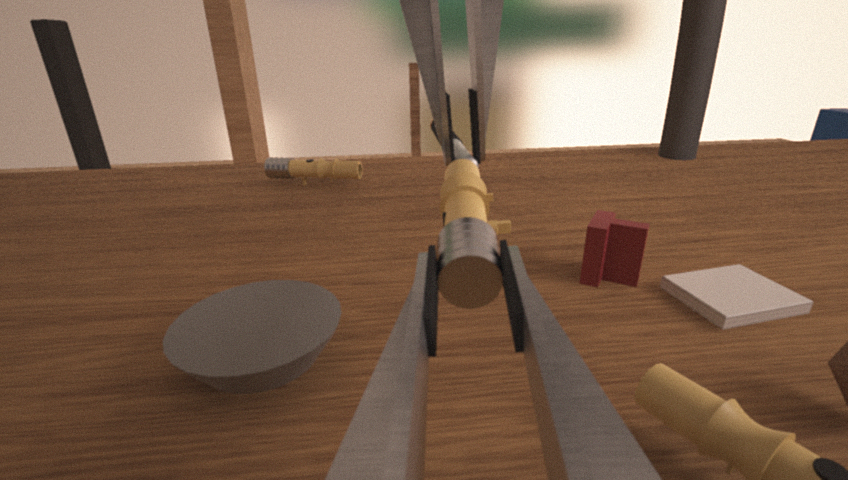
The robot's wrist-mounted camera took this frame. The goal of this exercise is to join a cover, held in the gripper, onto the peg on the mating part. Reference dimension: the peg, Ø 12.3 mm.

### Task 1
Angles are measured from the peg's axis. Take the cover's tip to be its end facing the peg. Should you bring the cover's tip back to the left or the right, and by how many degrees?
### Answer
The left, 7°
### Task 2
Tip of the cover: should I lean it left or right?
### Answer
Left.
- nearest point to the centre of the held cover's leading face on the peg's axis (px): (473, 176)
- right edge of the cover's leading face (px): (479, 175)
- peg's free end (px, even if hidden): (468, 169)
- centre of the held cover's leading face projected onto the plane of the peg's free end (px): (457, 168)
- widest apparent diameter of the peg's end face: 16 px
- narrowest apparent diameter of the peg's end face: 15 px
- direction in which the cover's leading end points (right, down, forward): [0.05, -0.48, 0.88]
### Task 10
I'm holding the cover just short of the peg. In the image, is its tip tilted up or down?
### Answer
Up
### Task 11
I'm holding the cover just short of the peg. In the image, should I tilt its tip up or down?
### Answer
Down
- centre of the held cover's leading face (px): (462, 175)
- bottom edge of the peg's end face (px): (468, 177)
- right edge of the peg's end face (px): (476, 169)
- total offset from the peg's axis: 6.1 mm
